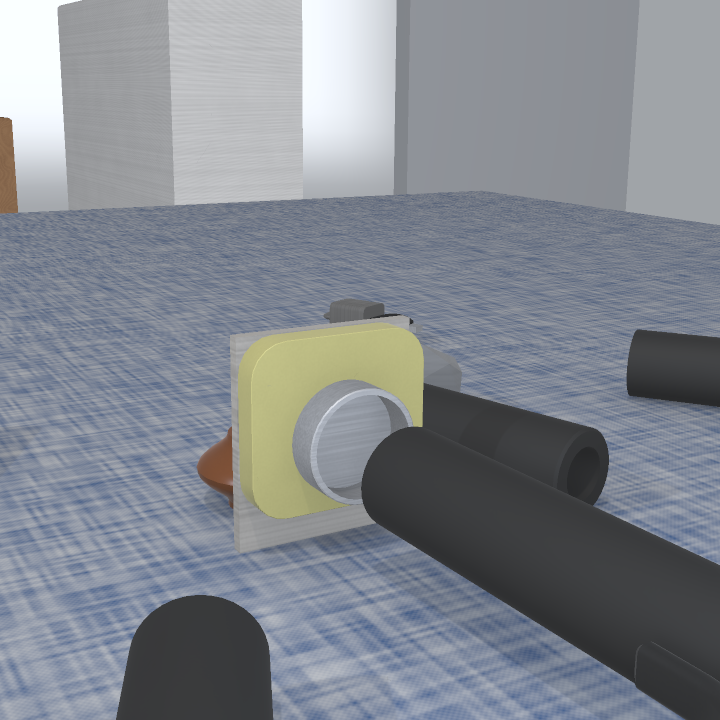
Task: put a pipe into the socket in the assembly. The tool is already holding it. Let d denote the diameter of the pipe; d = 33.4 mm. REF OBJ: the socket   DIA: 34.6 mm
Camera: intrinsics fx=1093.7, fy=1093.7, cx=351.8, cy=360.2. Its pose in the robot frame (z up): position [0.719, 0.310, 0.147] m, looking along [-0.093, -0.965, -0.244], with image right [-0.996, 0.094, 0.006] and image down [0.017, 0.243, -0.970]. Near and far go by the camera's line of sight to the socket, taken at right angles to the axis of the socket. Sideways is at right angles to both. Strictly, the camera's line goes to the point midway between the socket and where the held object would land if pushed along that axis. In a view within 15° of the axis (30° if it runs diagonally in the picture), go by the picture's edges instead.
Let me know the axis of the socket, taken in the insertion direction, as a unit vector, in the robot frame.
[0.42, -0.91, 0.00]
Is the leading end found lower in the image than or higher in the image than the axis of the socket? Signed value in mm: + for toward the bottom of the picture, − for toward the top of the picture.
2.0
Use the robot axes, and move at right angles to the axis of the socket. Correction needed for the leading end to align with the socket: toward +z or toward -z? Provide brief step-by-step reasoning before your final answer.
Move toward the bottom of the picture ≈ -2.0 mm, along [0.50, 0.23, -0.83]
Move away from the viewer ≈ -9.2 mm, along [-0.76, -0.35, -0.55]
z: -2.0 × -0.83 + -9.2 × -0.55 = 6.7 mm
Answer: +z
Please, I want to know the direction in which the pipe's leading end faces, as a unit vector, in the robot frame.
[0.46, -0.89, 0.02]
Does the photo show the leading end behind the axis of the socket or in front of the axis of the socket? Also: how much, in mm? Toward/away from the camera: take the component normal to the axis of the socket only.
behind, 9.2 mm
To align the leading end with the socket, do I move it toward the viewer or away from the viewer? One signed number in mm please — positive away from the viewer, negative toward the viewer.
-9.2
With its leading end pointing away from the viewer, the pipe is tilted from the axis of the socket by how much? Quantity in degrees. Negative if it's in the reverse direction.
-3
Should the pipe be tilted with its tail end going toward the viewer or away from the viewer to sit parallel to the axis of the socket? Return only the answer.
toward
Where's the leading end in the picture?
[405, 477]
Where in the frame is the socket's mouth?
[364, 447]
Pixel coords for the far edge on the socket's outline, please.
[401, 468]
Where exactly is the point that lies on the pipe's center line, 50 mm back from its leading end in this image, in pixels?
[511, 535]
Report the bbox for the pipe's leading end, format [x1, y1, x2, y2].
[361, 426, 448, 528]
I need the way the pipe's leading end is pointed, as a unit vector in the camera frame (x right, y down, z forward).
[-0.54, -0.23, 0.81]
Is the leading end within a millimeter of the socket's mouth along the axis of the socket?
no
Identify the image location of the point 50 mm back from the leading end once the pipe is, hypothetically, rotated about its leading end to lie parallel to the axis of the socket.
[505, 533]
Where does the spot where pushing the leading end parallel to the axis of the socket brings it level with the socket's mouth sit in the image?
[381, 464]
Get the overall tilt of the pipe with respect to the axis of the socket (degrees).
3 degrees
